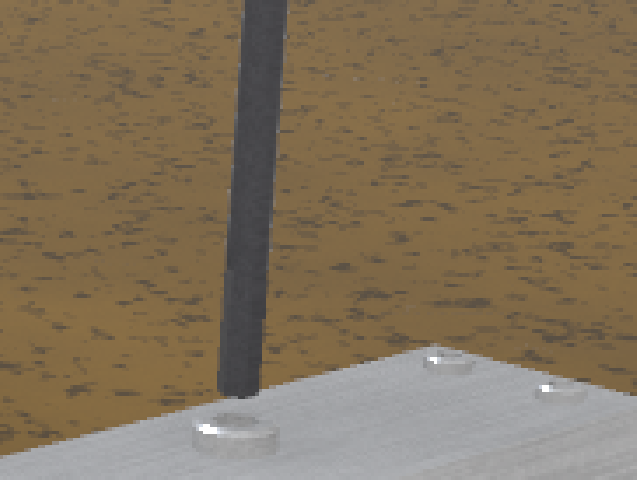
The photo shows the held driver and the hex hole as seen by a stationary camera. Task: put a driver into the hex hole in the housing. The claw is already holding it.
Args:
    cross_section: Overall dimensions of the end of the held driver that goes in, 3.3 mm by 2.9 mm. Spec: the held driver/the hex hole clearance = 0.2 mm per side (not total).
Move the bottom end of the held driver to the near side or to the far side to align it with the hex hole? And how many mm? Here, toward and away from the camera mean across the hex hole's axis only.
0.0 mm
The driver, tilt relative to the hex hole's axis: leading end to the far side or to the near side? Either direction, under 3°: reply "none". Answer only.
none
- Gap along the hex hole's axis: 2.1 mm
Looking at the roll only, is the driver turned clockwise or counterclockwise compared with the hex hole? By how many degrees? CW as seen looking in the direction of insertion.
Unclear from this view: probably between 11° clockwise and 26° counterclockwise. I'd look again from closer, or from another side.
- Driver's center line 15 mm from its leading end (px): [251, 201]
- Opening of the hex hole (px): [236, 420]
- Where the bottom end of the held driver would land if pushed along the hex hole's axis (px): [236, 420]
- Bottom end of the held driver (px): [237, 394]
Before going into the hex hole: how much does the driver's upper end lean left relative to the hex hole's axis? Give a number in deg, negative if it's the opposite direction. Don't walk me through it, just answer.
0
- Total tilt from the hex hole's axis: 0°
